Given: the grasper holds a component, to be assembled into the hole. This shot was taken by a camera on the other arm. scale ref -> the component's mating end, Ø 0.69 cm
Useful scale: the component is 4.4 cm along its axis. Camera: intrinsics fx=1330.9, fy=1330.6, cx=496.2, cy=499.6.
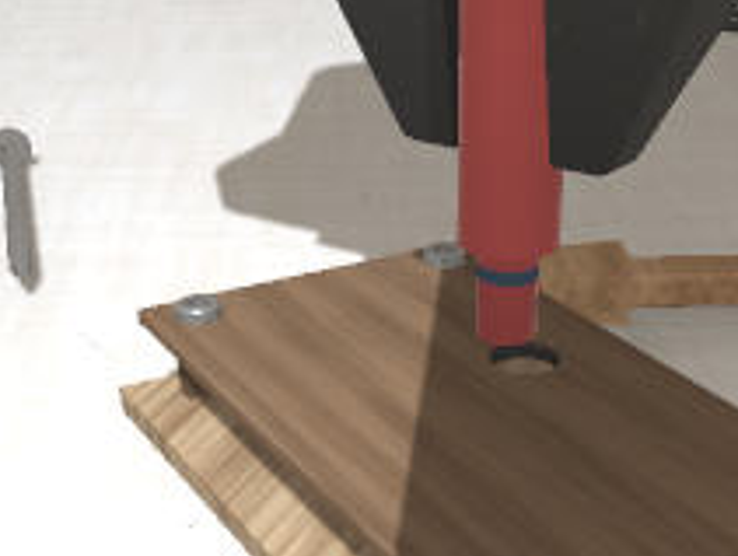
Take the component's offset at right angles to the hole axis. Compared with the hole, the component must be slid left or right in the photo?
Right
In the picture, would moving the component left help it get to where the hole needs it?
No
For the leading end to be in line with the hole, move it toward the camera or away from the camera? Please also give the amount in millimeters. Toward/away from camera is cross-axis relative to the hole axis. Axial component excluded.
Toward, 4 mm
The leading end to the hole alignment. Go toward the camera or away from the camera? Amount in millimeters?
Toward, 4 mm
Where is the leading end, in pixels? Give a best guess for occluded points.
(505, 333)
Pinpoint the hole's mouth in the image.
(524, 358)
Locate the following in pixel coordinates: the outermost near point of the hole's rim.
(524, 372)
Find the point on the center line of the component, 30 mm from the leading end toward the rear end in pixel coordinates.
(514, 62)
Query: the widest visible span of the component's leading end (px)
61 px
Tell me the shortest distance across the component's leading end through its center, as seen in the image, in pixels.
26 px
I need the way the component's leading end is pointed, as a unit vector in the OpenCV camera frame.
[-0.03, 0.85, 0.53]
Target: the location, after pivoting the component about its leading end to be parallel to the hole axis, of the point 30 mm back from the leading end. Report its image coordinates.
(514, 62)
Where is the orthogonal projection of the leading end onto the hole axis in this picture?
(525, 347)
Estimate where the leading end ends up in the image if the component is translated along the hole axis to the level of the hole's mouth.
(505, 343)
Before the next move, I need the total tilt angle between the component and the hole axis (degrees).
0°
